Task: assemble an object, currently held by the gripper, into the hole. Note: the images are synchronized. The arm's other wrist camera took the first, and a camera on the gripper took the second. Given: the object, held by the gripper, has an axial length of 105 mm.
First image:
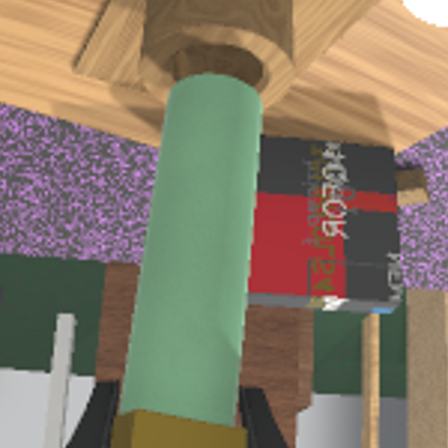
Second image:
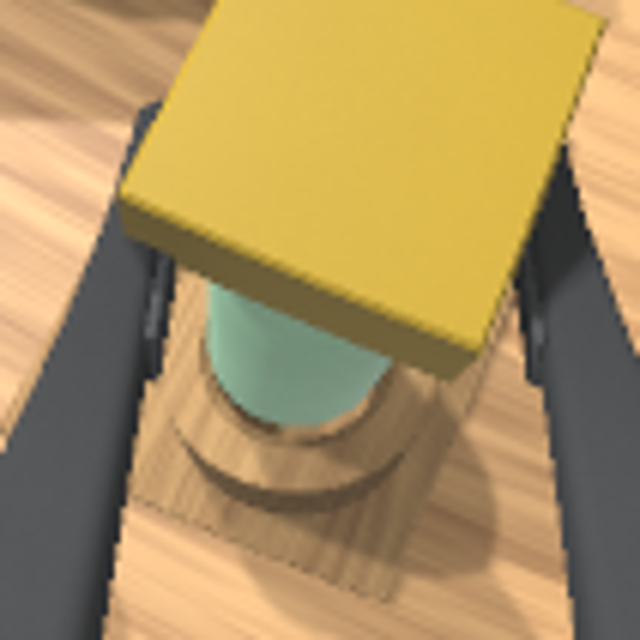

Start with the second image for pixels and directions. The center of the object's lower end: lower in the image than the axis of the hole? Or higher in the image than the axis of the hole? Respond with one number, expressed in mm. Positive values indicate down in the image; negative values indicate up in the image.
0.1

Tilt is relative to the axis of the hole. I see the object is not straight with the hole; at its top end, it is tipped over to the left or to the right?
It is tipped to the right.

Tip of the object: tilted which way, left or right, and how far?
3° to the left
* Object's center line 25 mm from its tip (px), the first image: [205, 180]
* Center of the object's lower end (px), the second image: [297, 340]
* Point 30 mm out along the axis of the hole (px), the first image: [211, 168]
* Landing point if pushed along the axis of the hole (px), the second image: [297, 354]
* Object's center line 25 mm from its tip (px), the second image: [308, 308]
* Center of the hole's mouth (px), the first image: [216, 76]
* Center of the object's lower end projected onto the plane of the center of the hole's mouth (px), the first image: [216, 75]
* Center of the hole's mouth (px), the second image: [297, 354]

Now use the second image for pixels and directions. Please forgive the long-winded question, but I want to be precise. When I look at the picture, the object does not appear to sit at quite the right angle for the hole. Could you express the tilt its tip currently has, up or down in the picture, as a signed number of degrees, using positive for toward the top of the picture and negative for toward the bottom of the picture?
+3°
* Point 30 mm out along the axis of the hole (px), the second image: [299, 305]
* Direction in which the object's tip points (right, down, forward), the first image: [0.12, -0.93, 0.34]
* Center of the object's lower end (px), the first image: [215, 103]
